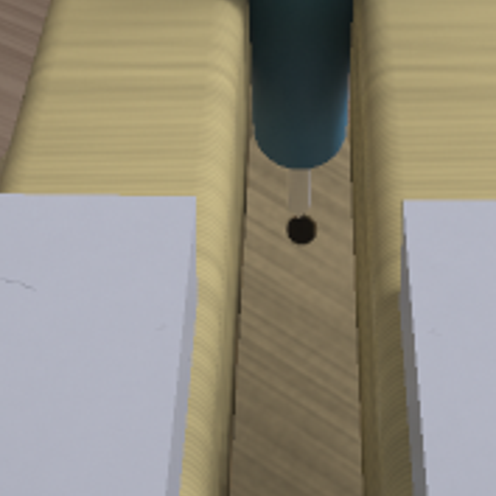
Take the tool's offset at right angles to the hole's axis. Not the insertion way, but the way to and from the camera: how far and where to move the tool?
1.8 mm farther from the camera

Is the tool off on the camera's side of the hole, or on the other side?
the camera's side
